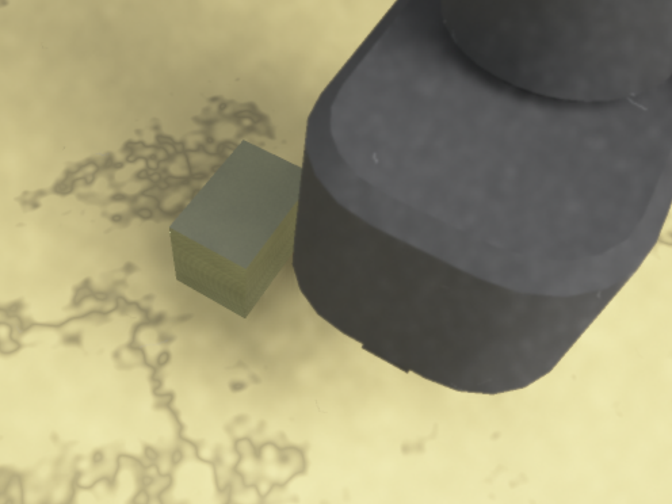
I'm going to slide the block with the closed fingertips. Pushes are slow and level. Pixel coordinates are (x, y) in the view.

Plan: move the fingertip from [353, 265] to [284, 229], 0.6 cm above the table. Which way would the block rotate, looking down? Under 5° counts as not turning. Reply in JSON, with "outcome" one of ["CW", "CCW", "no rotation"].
{"outcome": "CCW"}
